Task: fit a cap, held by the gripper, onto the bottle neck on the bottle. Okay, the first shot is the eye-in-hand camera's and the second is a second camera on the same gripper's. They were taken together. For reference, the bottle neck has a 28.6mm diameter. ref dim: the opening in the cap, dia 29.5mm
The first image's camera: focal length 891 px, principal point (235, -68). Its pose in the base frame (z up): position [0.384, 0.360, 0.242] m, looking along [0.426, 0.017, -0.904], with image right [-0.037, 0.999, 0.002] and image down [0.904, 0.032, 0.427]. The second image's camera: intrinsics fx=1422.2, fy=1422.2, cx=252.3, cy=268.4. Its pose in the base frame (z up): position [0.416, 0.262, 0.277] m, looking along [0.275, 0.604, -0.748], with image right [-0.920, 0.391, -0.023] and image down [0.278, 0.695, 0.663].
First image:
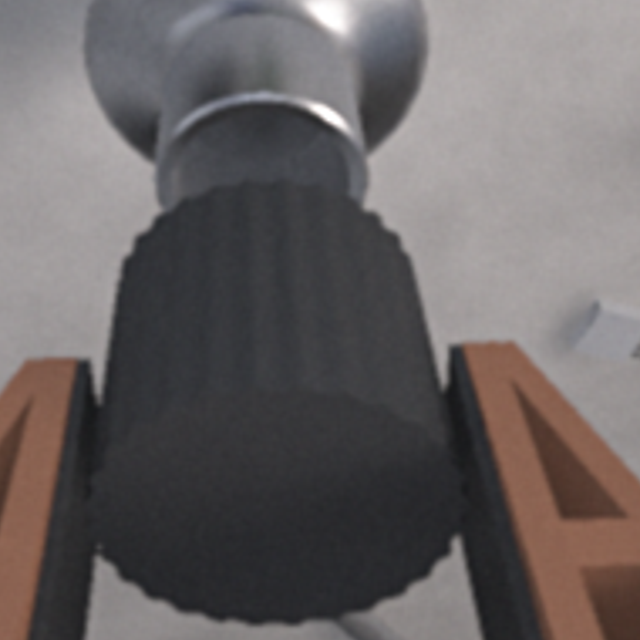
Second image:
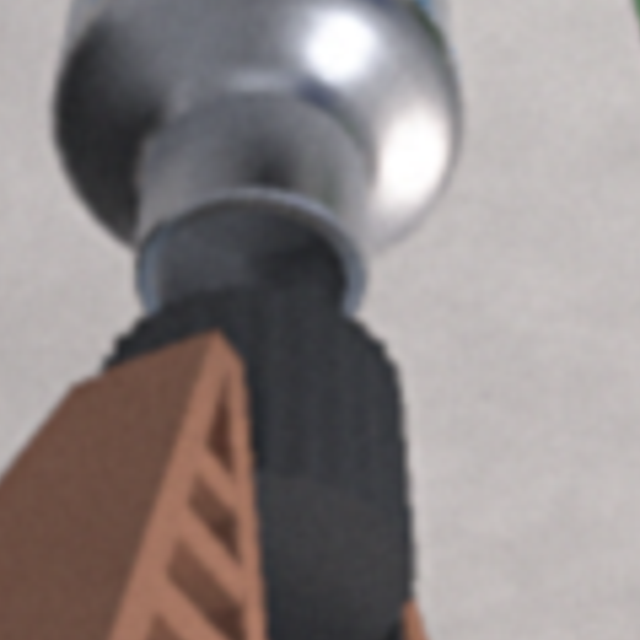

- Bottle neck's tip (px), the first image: (261, 185)
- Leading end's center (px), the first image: (266, 296)
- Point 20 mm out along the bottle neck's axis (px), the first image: (266, 307)
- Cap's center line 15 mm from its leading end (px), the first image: (271, 418)
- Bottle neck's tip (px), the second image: (251, 285)
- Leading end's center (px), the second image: (250, 398)
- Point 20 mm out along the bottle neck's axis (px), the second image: (247, 407)
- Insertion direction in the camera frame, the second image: [0.02, -0.66, 0.75]
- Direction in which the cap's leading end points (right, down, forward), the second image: [0.02, -0.67, 0.75]
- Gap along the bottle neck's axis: 18.7 mm
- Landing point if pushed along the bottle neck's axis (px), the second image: (253, 284)
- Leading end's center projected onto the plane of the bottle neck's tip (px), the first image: (261, 183)
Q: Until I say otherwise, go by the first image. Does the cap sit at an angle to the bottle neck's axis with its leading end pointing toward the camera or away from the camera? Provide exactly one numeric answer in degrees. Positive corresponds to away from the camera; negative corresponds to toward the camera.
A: 0.0
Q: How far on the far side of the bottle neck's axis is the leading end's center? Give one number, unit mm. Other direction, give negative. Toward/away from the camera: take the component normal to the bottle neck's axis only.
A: -0.3
